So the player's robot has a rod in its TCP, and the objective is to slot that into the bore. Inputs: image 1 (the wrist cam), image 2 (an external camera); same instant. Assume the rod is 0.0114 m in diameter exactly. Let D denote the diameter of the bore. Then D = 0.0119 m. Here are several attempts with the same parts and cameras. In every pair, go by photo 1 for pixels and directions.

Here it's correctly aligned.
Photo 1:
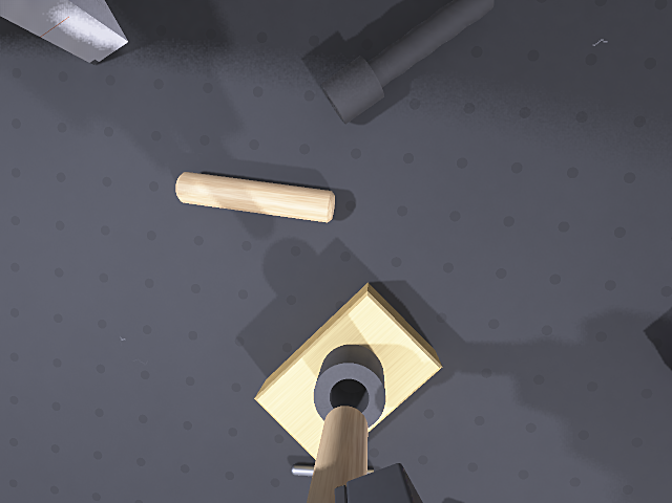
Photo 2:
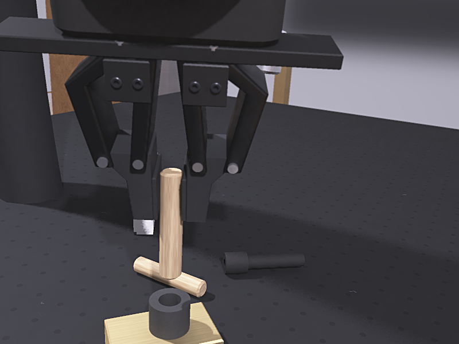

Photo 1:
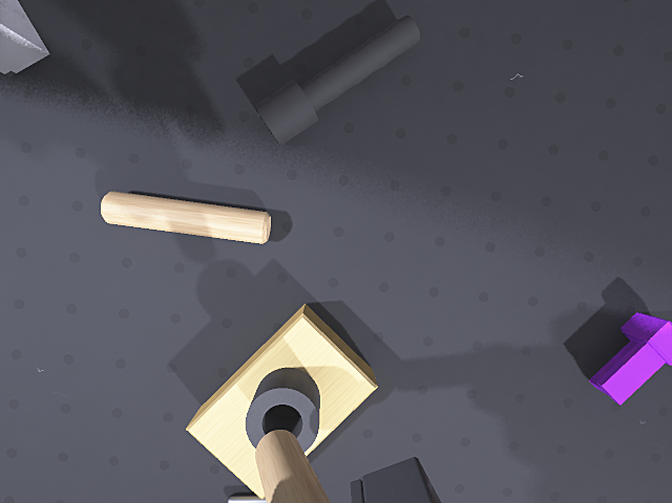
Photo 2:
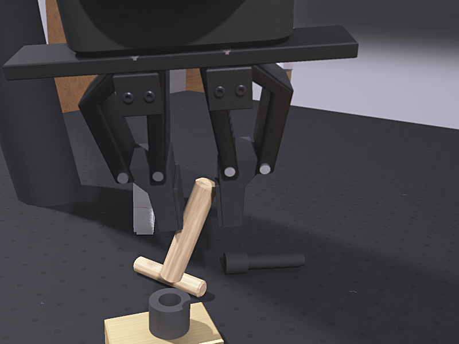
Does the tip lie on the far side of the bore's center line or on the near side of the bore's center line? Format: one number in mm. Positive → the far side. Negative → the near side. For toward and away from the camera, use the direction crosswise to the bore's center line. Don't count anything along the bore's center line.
0.1
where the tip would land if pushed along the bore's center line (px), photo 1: (282, 424)
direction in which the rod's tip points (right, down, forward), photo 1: [-0.32, 0.03, 0.95]

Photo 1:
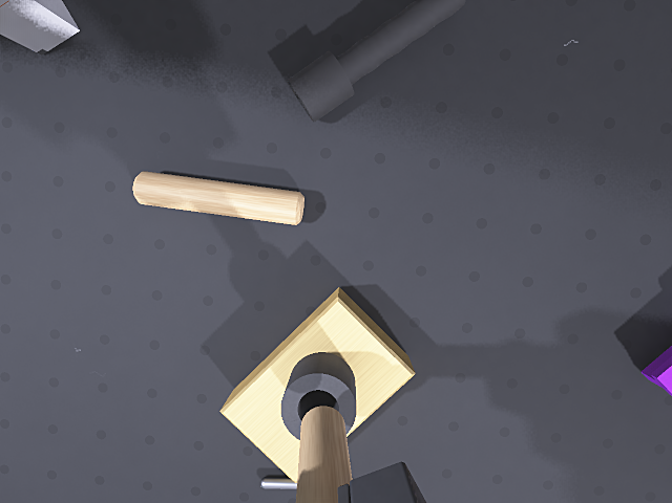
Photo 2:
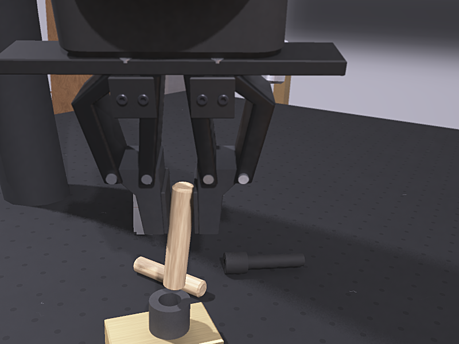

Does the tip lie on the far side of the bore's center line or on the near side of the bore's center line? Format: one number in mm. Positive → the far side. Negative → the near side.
-0.9
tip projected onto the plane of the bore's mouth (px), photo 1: (324, 407)
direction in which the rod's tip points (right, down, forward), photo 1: [-0.05, -0.11, 0.99]

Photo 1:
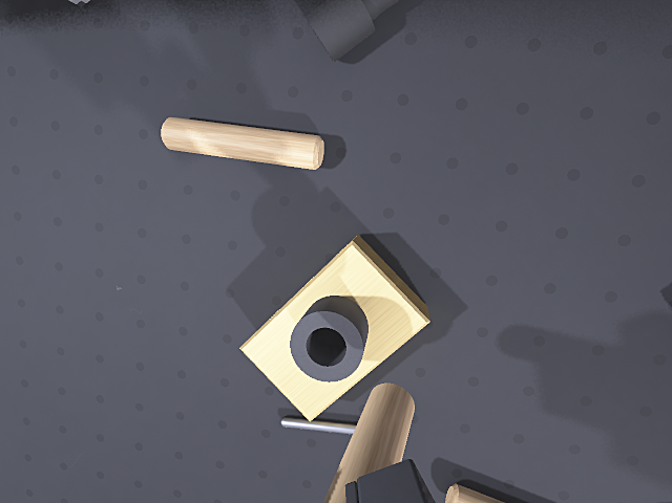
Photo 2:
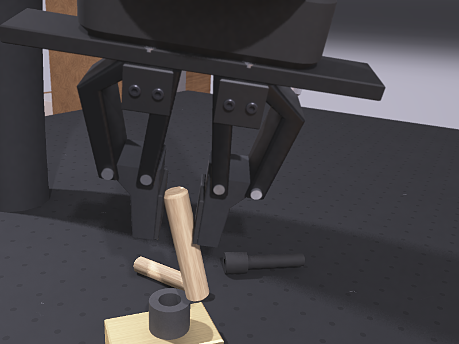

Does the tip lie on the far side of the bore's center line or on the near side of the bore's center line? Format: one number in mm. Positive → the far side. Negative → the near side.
2.7
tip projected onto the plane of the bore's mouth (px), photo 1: (394, 376)
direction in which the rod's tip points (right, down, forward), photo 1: [0.34, -0.28, 0.90]

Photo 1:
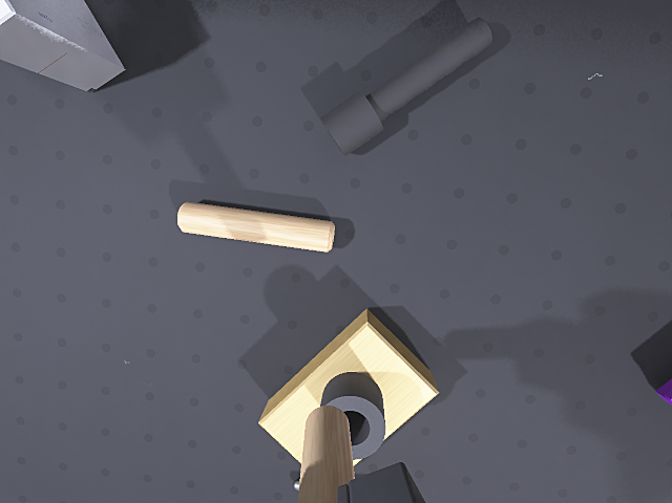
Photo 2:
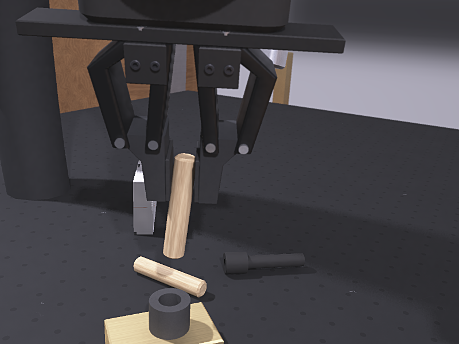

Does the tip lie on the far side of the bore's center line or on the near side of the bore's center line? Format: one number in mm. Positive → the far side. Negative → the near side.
-12.3
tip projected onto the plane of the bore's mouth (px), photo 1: (332, 389)
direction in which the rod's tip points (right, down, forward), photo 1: [-0.02, -0.11, 0.99]
